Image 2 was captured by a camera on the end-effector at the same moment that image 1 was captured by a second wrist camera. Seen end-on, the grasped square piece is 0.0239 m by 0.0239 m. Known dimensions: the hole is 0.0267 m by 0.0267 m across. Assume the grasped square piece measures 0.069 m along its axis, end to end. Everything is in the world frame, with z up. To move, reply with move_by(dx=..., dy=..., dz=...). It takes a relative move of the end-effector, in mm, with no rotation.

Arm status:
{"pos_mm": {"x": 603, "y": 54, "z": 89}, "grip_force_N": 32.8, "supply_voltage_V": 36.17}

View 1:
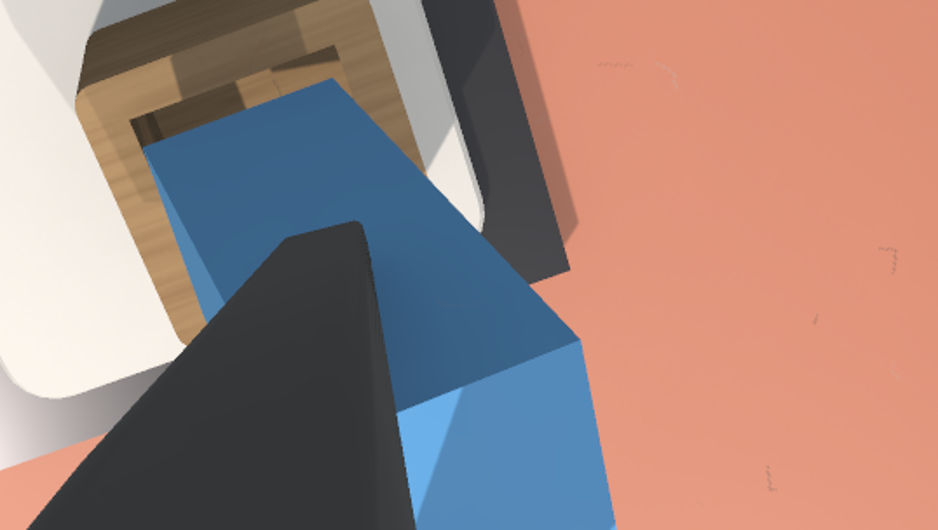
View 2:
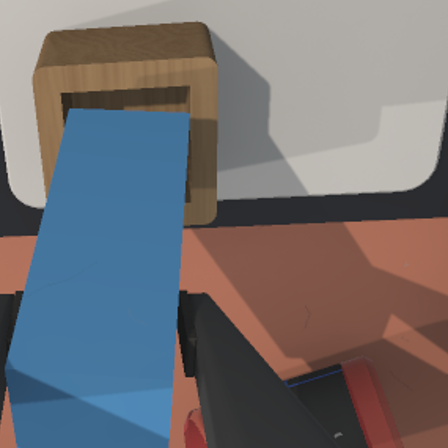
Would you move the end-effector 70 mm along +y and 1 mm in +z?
move_by(dx=0, dy=70, dz=1)
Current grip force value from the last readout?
32.8 N
